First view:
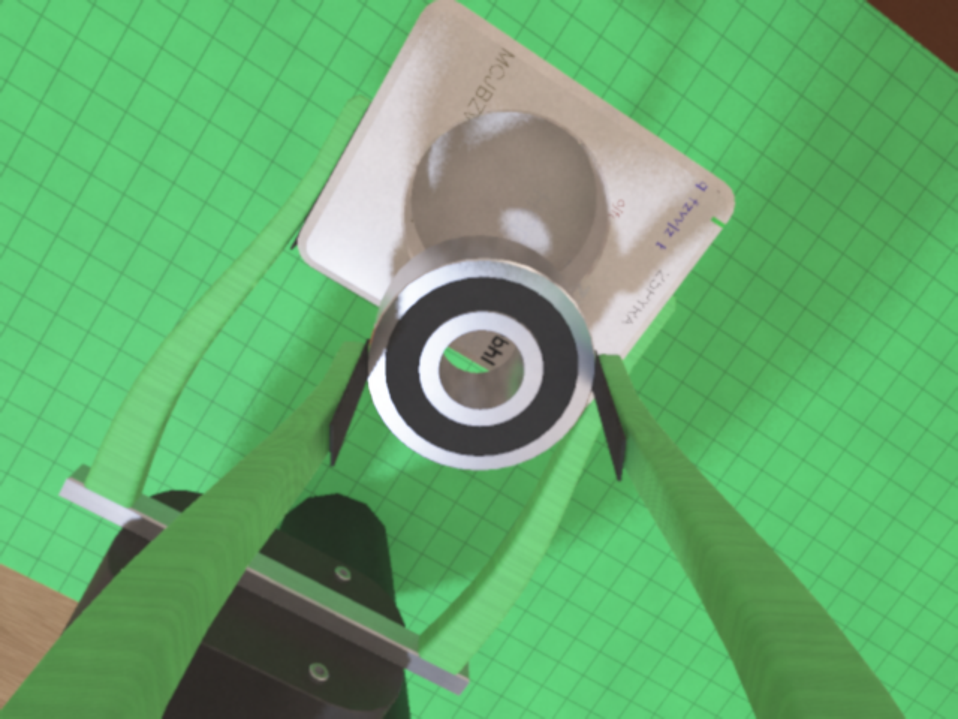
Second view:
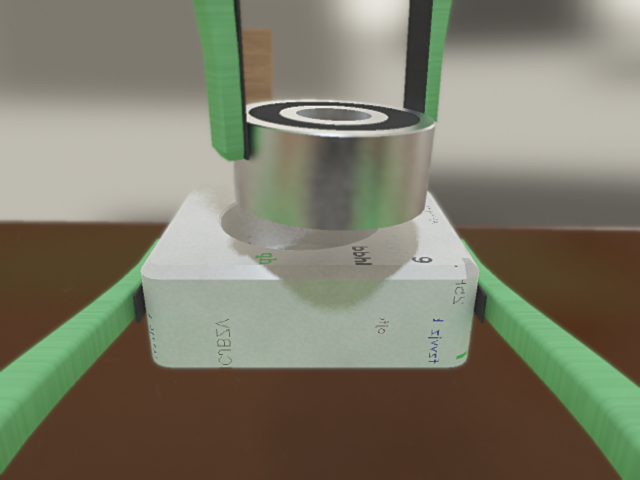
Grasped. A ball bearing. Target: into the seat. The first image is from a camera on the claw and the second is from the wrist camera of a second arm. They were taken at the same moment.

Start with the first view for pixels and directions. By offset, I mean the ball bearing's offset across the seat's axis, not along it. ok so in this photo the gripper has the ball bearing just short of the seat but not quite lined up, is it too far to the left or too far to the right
too far to the left
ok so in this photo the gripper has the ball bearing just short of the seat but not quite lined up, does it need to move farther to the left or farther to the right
farther to the right
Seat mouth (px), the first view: x=505, y=218
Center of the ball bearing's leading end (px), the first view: x=478, y=336
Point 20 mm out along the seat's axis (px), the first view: x=508, y=241
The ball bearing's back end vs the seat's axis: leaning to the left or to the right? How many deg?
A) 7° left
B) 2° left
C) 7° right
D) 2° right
D
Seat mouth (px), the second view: x=300, y=215
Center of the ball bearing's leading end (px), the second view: x=329, y=195
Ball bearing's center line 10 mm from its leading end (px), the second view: x=331, y=149
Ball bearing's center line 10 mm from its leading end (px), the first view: x=480, y=355
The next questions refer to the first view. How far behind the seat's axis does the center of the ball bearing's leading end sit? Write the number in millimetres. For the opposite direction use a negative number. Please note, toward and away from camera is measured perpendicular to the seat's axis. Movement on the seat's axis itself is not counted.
+20.6
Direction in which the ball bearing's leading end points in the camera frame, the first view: [-0.02, -0.36, 0.93]
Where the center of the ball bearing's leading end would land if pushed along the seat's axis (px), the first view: x=478, y=316
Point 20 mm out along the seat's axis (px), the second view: x=300, y=139
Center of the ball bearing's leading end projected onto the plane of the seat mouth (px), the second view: x=328, y=248
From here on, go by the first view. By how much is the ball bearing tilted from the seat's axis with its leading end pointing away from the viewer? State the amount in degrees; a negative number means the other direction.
0
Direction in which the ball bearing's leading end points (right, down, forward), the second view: [-0.04, 0.93, 0.38]
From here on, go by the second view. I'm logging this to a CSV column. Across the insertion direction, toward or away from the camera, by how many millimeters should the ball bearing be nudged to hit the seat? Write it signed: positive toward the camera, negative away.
-20.5
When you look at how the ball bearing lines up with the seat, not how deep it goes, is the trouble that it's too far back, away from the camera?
No
